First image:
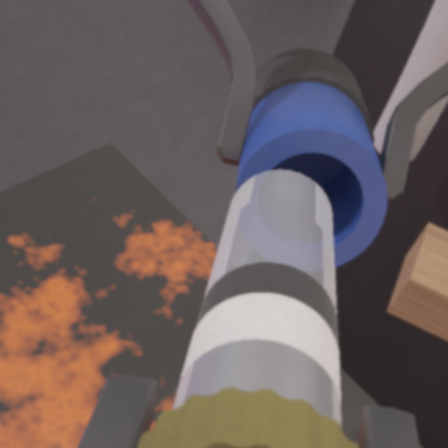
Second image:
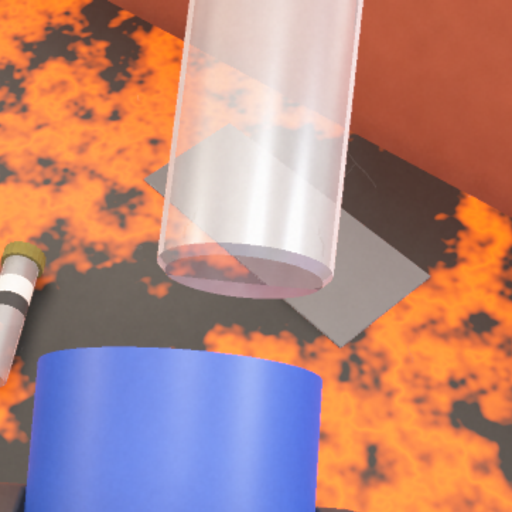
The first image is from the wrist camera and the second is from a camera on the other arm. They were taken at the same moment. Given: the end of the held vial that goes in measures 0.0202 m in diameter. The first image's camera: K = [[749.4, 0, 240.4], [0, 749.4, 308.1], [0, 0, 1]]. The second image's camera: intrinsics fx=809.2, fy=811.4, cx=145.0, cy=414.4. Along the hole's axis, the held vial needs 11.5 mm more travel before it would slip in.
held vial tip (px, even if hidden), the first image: (280, 217)
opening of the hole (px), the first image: (310, 203)
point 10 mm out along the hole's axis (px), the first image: (312, 222)
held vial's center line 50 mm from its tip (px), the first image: (264, 352)
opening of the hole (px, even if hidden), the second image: (179, 373)
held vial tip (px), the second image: (242, 278)
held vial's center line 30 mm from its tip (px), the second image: (272, 30)
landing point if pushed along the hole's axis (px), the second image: (236, 378)
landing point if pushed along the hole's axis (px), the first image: (280, 196)
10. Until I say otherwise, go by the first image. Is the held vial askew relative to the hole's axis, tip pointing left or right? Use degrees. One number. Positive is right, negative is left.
+2
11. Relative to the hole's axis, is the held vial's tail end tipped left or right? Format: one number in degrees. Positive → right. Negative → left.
-2
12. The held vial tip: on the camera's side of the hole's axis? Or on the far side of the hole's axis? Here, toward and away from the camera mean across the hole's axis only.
camera's side
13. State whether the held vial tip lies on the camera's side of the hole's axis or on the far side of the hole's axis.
camera's side
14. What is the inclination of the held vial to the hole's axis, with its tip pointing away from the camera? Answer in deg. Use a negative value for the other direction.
+1
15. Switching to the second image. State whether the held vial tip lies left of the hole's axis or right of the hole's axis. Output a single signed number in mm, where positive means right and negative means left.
+7
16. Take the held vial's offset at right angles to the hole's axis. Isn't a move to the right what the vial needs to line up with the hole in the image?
No
